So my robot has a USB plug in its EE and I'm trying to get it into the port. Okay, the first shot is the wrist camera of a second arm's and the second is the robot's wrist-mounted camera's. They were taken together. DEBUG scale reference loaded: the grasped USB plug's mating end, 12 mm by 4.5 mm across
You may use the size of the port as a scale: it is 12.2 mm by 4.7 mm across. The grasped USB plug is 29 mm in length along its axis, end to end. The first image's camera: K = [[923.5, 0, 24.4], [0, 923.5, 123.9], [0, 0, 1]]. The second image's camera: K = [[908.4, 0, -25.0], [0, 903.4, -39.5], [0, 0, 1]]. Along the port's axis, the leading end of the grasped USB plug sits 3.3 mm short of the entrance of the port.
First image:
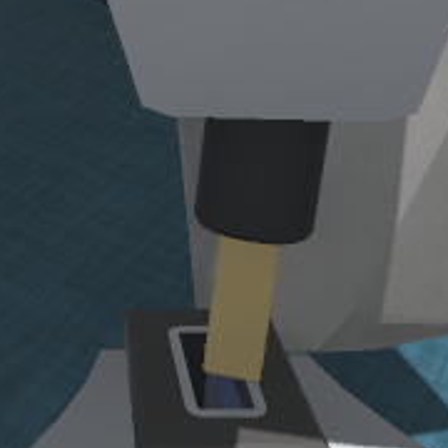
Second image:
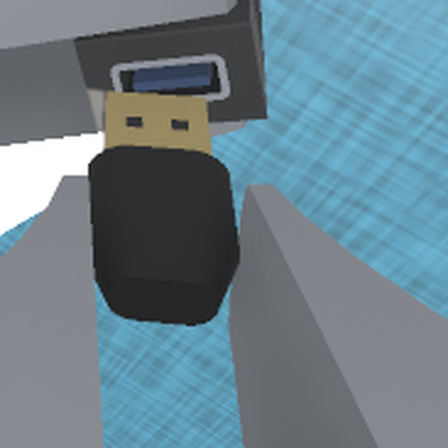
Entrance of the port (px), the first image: (214, 368)
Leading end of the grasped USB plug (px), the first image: (235, 346)
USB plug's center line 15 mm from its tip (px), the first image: (258, 178)
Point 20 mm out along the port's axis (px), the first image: (224, 154)
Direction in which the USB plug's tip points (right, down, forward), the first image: [-0.07, 0.97, 0.23]
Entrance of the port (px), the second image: (169, 81)
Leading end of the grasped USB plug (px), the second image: (154, 107)
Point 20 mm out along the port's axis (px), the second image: (158, 185)
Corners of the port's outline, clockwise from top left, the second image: (117, 70), (216, 60), (222, 92), (125, 101)
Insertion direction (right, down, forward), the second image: [0.24, -0.44, 0.86]
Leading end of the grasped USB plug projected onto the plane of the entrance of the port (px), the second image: (156, 91)
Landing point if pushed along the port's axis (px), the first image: (233, 380)

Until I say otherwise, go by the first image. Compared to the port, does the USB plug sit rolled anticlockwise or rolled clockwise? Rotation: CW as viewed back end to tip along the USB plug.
Clockwise

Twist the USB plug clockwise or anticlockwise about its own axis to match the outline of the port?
Anticlockwise

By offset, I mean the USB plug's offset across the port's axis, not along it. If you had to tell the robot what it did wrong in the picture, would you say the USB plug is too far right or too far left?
I'd say it's too far right.

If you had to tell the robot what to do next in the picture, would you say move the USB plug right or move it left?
I'd say move it left.

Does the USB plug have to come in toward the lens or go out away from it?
out

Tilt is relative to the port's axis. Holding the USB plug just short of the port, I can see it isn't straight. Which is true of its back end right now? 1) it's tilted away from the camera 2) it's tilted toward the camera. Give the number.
1

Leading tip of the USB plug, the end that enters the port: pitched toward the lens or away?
Toward the lens

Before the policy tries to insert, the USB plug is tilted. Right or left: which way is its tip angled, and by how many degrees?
Left, 4 degrees

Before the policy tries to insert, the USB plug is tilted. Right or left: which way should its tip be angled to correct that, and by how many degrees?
Right, 4 degrees
